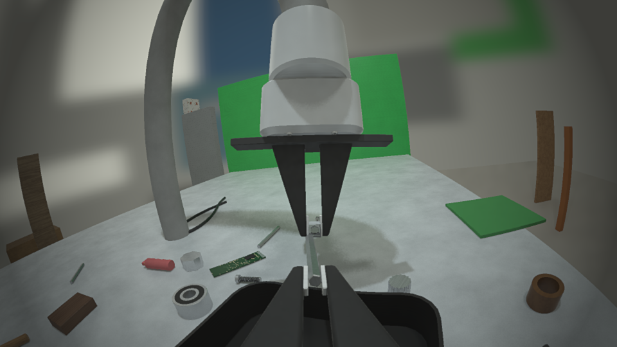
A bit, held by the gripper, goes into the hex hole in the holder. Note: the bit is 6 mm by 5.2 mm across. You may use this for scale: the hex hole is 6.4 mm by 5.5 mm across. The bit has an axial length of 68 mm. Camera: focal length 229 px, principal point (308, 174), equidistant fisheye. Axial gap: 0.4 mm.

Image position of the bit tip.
(309, 238)

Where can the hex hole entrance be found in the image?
(314, 231)

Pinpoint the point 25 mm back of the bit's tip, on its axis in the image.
(311, 248)

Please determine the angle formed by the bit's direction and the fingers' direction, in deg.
14

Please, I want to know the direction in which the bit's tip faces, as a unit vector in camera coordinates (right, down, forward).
[-0.03, 0.01, 1.00]

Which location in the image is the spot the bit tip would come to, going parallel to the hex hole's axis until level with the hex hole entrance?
(309, 237)

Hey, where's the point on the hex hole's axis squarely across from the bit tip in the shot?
(314, 231)

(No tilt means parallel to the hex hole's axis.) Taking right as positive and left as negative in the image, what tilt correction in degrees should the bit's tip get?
2°

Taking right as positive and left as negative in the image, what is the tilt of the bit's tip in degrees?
-2°

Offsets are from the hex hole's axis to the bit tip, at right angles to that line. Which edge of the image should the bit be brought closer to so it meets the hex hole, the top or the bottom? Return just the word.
top

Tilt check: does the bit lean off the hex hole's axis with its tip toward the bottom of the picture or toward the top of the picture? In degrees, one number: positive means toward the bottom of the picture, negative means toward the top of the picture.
-5

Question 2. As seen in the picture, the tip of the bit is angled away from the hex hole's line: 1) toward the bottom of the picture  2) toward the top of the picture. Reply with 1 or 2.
2

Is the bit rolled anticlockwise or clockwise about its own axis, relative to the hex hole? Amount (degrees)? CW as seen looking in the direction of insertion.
Unclear from this view: probably between 4° anticlockwise and 32° anticlockwise. I'd look again from closer, or from another side.
